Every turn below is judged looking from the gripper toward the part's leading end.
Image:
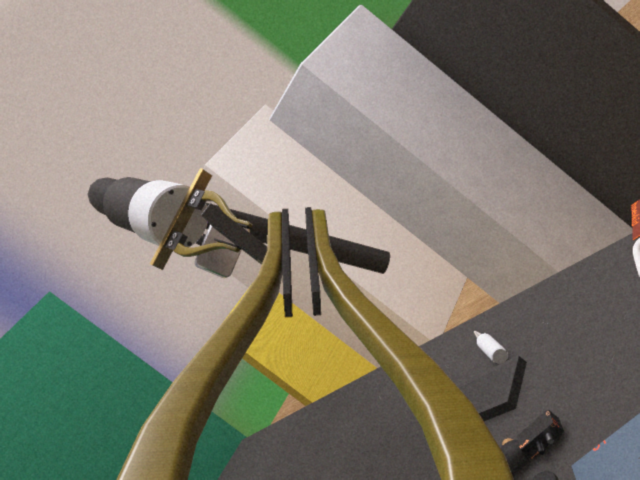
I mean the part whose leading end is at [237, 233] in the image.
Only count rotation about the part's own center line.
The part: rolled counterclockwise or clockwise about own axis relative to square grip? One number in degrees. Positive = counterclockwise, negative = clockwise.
12
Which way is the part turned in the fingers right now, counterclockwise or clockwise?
Counterclockwise
